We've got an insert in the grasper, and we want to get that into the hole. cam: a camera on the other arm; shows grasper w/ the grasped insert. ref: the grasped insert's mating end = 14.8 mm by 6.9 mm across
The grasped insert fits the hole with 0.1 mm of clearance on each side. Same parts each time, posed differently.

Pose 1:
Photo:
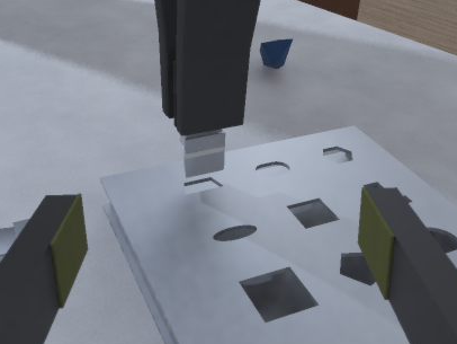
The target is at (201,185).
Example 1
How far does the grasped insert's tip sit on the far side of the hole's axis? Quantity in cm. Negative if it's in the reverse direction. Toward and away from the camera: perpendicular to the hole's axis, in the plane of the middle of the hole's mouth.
0.00
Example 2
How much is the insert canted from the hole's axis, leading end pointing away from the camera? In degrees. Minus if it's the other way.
0
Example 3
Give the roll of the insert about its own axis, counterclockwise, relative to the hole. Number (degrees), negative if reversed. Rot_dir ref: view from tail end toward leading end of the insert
0
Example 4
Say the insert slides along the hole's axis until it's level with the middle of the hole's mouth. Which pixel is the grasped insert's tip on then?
(201,185)

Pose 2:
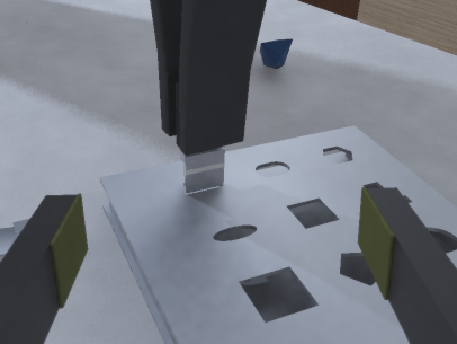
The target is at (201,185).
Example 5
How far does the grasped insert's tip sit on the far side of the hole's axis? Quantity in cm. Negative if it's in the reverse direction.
0.00
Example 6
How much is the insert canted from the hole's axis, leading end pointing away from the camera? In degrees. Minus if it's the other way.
0
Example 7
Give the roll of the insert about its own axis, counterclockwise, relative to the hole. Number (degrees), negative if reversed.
0
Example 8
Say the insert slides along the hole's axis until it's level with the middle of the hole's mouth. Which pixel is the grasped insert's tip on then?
(201,185)

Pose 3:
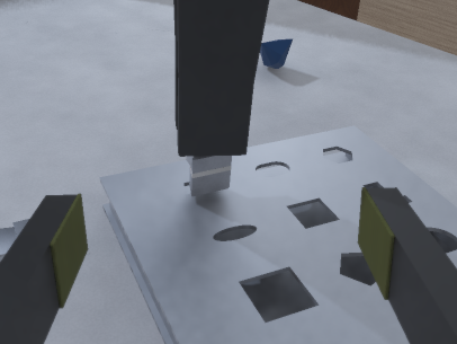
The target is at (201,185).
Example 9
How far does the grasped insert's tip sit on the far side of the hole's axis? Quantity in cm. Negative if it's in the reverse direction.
-0.42
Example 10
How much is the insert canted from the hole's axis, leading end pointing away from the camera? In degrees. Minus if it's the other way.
+1
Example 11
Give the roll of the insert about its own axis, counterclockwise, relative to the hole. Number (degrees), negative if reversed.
+2
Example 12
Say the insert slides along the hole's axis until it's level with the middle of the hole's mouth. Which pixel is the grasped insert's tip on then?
(206,191)

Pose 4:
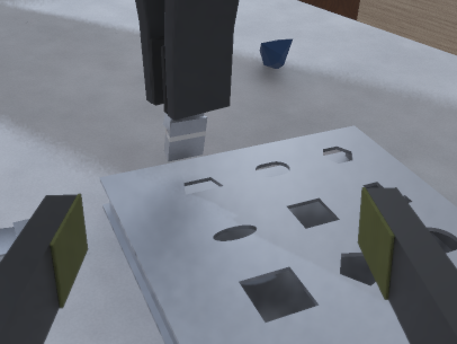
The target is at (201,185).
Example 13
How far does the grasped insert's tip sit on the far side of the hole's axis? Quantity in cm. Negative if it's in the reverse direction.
+0.78
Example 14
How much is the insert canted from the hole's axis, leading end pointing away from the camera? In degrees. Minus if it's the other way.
-2
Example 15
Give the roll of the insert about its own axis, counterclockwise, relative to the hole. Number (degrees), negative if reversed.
+9
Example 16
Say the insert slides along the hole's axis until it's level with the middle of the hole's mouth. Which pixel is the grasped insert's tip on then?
(181,173)

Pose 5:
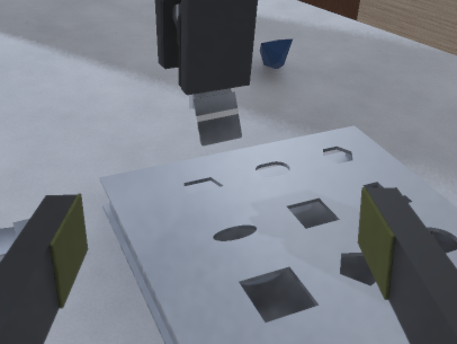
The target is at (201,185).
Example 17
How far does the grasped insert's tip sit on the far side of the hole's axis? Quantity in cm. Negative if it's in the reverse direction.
-0.65
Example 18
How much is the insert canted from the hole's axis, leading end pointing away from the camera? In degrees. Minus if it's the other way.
-23
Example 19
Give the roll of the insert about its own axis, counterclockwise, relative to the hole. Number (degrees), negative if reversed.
0
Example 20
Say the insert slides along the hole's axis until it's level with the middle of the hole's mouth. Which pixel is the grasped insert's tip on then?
(216,195)

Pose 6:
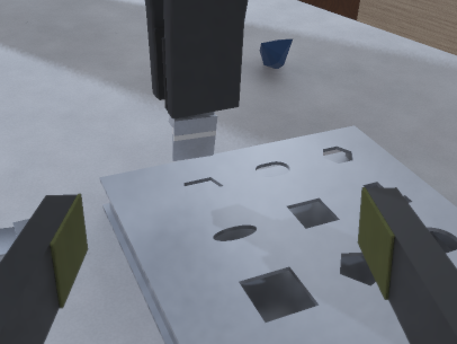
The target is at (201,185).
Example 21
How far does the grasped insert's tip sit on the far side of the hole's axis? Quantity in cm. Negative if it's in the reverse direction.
-0.58
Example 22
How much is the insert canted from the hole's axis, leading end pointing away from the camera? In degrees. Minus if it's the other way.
+1
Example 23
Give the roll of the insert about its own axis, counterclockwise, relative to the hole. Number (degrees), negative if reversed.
-1
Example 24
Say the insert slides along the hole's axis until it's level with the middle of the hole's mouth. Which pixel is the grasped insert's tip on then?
(189,194)

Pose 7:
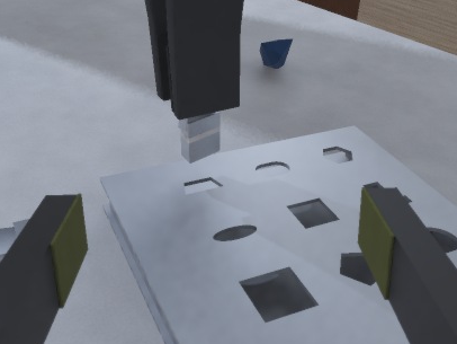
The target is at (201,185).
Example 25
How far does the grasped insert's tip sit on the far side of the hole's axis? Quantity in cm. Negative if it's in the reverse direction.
+0.60
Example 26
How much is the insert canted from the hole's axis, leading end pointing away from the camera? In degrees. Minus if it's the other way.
-4
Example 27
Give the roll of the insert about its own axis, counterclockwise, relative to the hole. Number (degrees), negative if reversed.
+20
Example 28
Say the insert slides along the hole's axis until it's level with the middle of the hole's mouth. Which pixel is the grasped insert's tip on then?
(198,175)

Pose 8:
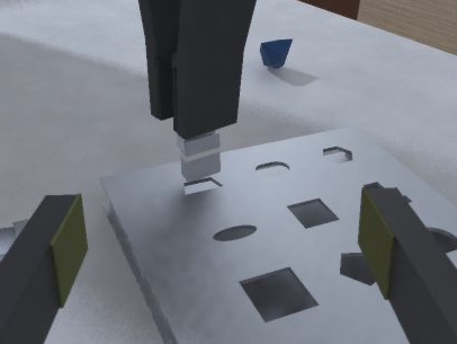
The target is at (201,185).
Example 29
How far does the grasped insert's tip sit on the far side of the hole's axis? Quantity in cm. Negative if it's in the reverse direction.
+0.25
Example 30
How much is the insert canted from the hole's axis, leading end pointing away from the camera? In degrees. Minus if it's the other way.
-9
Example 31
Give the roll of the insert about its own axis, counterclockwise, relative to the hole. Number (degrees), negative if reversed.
+13
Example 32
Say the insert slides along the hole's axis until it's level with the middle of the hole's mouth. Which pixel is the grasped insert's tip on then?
(198,181)
